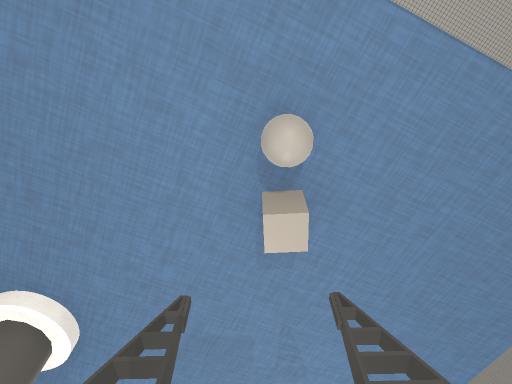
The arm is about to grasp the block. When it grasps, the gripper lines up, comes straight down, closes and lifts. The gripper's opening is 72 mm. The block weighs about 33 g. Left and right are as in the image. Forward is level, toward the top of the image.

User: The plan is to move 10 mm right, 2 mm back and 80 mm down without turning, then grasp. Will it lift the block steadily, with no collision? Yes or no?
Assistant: Yes

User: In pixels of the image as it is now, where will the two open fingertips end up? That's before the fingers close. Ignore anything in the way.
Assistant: (223, 220) and (319, 218)

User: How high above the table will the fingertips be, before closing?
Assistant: 19 mm
